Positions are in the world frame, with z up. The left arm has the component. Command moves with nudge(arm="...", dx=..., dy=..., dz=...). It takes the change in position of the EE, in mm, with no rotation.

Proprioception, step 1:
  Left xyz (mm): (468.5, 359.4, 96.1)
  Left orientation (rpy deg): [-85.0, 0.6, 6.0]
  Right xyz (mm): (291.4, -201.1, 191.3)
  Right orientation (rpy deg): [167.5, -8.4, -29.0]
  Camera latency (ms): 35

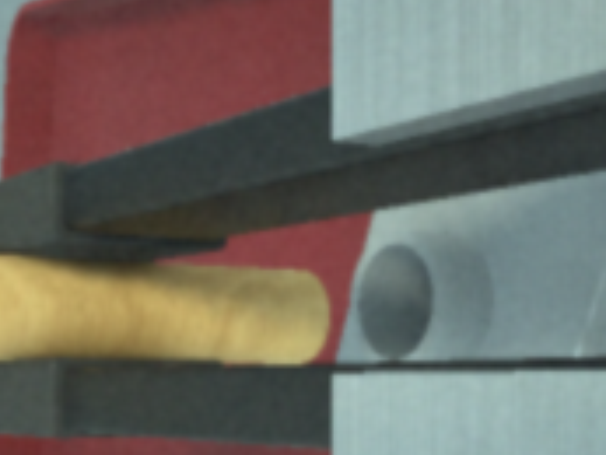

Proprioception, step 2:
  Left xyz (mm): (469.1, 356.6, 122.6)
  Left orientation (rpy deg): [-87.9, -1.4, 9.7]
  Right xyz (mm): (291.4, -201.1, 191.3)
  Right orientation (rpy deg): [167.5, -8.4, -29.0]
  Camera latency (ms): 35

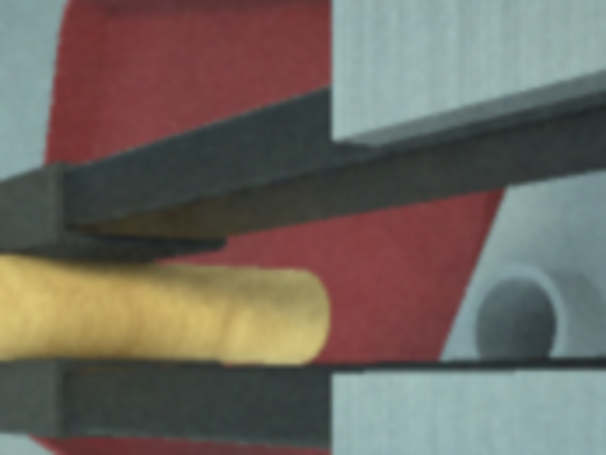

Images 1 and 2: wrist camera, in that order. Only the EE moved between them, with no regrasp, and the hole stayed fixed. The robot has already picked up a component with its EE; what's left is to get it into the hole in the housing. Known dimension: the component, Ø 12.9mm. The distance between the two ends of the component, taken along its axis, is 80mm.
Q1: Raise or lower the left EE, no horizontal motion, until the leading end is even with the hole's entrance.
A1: nudge(arm="left", dx=0.0, dy=0.0, dz=-35.7)

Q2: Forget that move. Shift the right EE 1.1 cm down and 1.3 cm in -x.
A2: nudge(arm="right", dx=-13.0, dy=0.0, dz=-11.0)
